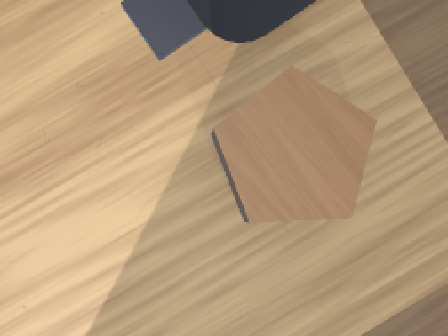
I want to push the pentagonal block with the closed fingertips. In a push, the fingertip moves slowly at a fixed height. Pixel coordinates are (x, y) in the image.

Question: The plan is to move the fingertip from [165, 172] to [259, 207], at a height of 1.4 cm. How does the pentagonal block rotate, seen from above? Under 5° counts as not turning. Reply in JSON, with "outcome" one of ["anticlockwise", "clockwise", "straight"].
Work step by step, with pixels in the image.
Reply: In the image, it goes mostly right.
The center of mass is at [291, 153].
The push's line passes below the center of mass.
Pushing right, below the center of mass, turns it counterclockwise.
Answer: {"outcome": "anticlockwise"}
